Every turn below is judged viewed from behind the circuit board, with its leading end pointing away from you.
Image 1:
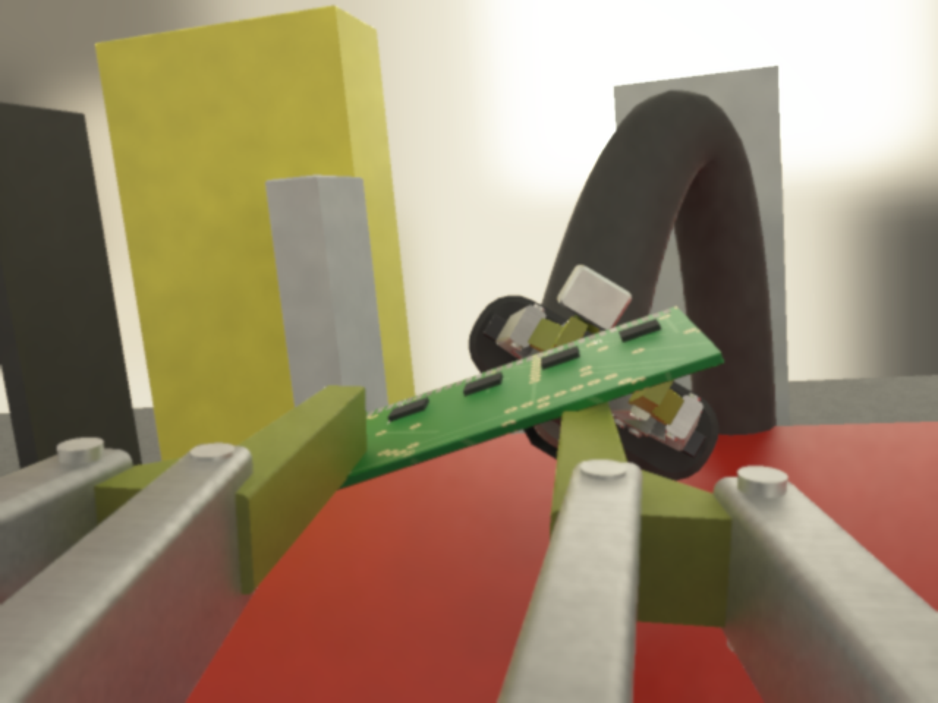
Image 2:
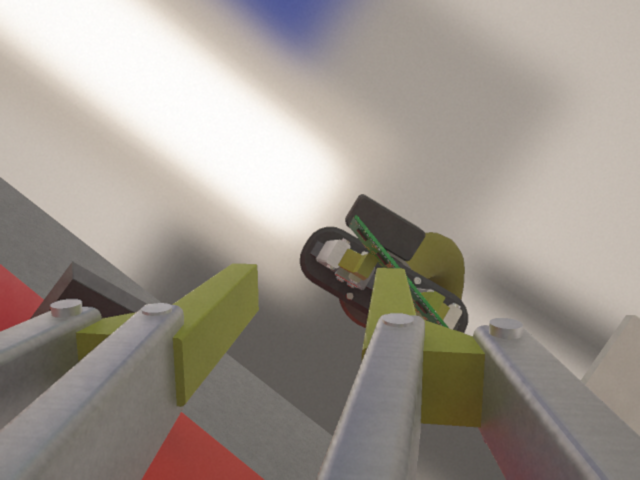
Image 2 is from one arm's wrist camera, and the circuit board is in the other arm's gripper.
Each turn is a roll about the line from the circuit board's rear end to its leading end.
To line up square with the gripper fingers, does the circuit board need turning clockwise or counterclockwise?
clockwise
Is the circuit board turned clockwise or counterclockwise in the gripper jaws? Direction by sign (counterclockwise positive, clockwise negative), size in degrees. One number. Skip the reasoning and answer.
20.4
